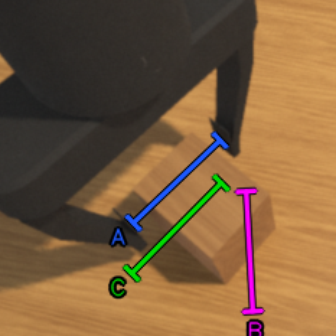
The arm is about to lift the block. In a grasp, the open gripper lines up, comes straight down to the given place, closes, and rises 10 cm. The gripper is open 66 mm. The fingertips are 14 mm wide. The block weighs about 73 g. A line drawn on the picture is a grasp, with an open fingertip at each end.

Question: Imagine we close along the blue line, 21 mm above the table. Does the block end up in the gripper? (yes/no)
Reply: yes
